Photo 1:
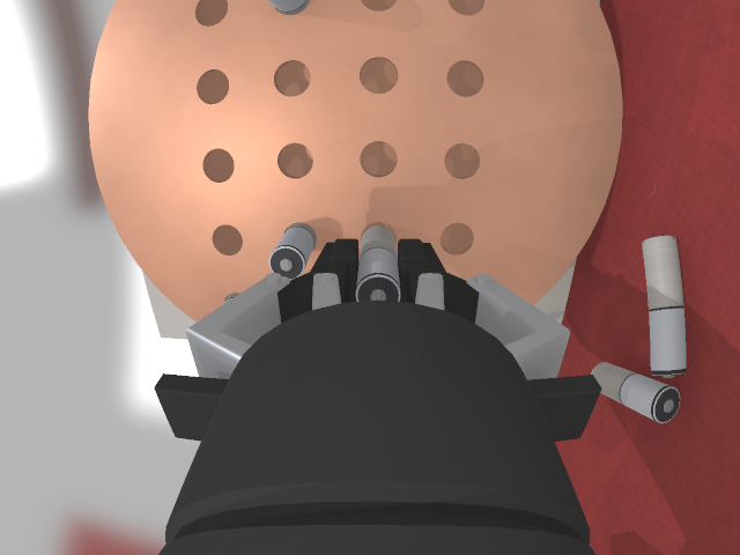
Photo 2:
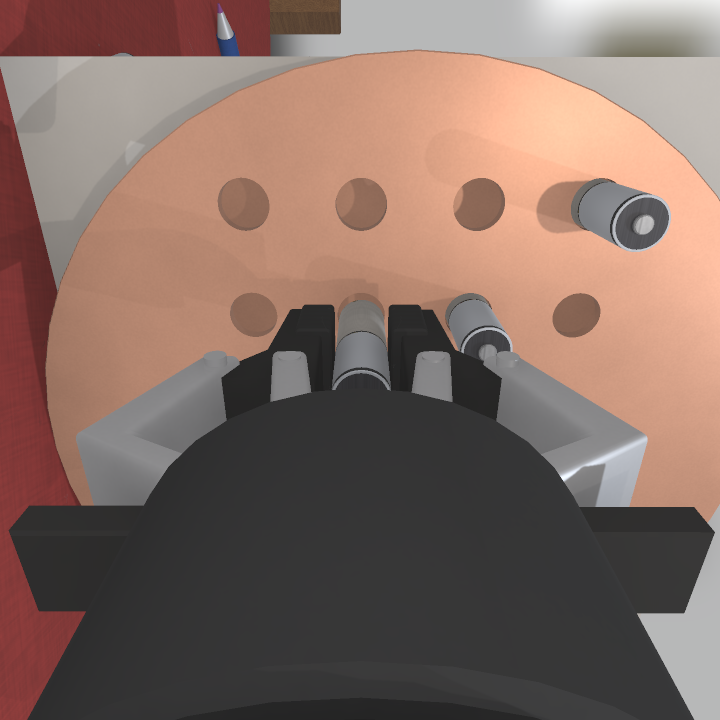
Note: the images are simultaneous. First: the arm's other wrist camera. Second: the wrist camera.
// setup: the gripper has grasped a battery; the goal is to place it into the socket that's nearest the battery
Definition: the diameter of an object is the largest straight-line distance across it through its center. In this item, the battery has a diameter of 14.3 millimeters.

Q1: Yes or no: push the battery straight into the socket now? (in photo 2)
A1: Yes. It's lined up and straight, so slide it straight in.
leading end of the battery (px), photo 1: (378, 240)
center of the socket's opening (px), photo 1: (378, 238)
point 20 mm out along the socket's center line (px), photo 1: (378, 255)
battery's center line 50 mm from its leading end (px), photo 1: (378, 295)
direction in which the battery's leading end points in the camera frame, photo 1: [0.00, -0.43, 0.90]
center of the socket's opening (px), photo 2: (361, 315)
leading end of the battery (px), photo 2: (361, 320)
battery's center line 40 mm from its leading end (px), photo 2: (361, 378)
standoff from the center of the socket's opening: 3.9 mm
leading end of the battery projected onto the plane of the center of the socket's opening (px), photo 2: (361, 316)
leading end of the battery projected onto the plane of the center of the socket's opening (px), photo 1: (378, 237)
